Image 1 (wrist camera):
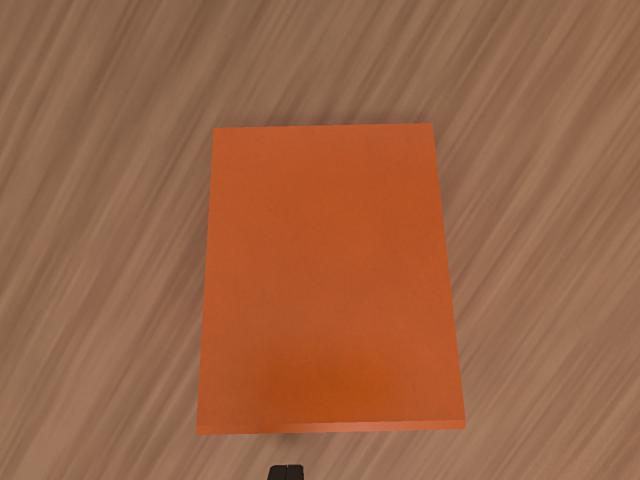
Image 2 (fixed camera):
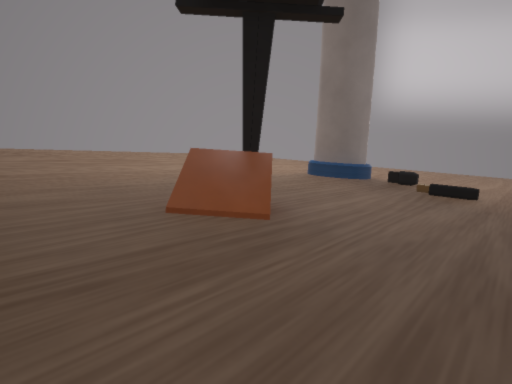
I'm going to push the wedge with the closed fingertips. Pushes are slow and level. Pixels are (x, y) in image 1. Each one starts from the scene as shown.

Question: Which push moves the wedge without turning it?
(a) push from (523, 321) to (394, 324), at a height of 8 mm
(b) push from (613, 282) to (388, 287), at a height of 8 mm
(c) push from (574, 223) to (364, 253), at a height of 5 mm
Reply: (b)
